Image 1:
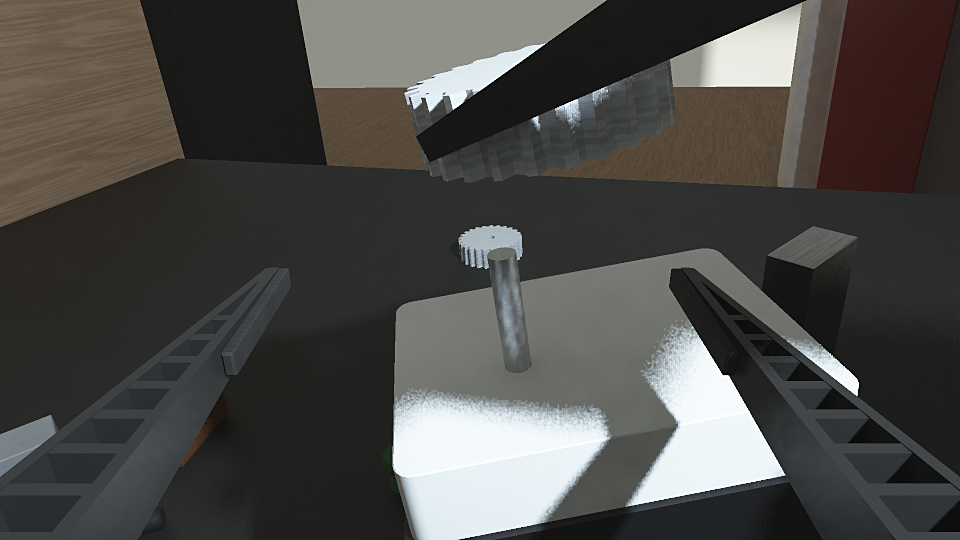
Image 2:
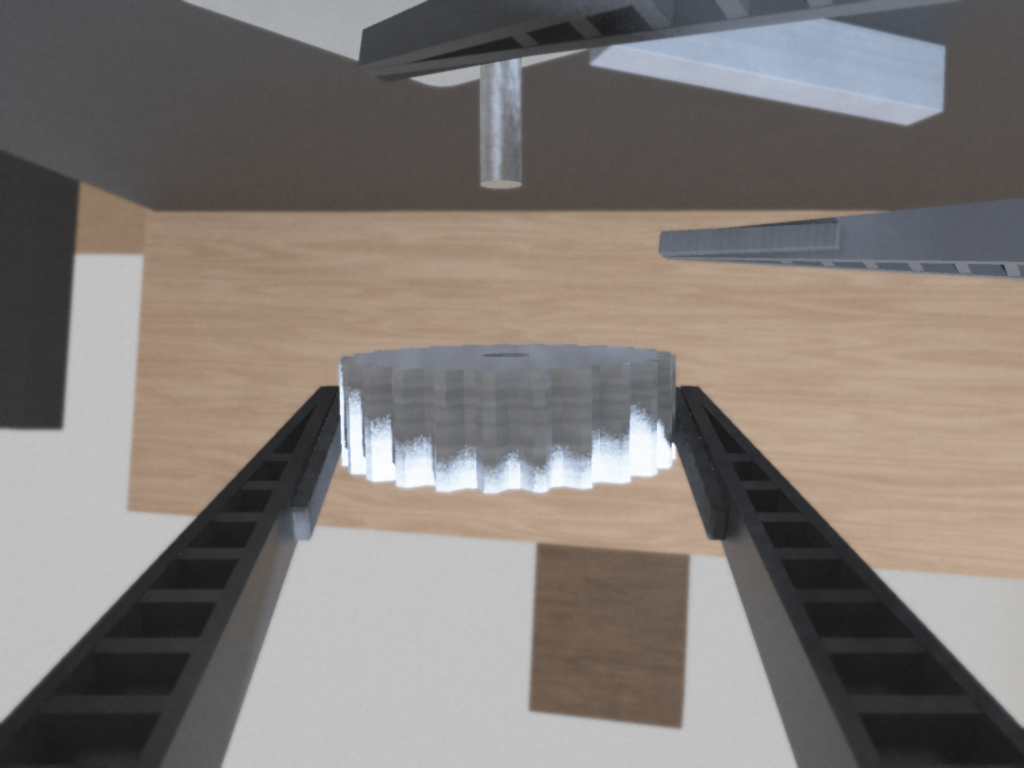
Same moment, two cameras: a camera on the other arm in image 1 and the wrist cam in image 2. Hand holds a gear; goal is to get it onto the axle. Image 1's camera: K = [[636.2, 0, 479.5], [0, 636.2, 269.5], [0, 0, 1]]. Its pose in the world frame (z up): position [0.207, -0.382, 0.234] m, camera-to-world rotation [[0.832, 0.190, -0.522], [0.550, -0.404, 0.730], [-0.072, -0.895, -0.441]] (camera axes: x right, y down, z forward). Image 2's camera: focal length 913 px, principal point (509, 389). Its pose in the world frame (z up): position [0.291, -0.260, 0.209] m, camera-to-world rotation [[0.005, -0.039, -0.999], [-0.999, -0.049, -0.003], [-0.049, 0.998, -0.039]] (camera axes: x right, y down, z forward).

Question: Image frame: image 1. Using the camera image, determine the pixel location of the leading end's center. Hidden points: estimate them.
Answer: (546, 137)
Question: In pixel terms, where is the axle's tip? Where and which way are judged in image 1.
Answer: (501, 253)
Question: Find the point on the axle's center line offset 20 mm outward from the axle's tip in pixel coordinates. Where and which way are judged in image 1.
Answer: (490, 180)
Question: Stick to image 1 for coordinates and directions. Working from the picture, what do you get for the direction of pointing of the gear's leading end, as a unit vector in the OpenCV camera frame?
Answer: [0.23, 0.89, 0.40]
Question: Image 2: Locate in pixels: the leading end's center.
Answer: (507, 355)
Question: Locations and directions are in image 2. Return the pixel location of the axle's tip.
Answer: (500, 184)
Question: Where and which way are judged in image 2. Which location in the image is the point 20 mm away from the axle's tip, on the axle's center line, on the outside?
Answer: (501, 293)
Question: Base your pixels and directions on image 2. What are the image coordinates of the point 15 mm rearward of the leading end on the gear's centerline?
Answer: (508, 444)
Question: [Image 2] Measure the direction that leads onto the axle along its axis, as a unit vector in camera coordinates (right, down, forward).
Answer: [0.00, -1.00, -0.02]
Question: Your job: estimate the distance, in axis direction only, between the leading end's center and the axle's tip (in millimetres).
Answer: 31.5 mm
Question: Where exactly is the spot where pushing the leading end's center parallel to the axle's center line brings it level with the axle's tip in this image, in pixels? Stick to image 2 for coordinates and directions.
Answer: (507, 163)
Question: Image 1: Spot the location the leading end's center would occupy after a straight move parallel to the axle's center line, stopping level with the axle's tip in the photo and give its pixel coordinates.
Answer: (559, 264)
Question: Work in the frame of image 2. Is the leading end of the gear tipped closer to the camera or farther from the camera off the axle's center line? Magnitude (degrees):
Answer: closer, 6°
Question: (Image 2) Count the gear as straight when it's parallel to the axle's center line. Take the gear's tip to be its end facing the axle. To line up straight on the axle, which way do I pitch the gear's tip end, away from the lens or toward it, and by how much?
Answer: Away from the lens, 6°
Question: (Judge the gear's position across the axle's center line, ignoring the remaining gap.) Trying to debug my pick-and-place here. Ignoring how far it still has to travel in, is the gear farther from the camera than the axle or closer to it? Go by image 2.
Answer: Closer
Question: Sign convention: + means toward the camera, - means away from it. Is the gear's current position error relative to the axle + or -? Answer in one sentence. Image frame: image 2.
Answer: The error is +.
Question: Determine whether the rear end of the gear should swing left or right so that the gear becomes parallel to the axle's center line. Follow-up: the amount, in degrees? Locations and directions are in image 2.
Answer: left, 1°
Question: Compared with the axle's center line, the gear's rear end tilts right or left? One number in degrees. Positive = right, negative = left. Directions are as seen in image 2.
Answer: 1
